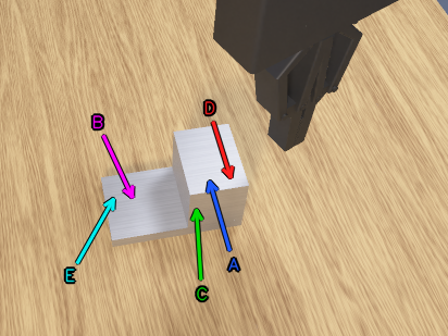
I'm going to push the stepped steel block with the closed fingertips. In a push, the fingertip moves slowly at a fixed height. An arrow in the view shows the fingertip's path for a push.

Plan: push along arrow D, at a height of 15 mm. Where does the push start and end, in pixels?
From (213, 122) to (230, 176)

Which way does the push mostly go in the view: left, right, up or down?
down

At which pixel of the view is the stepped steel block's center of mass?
(195, 184)

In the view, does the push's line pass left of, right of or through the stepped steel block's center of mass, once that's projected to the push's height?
Right of it

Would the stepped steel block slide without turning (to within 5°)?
No
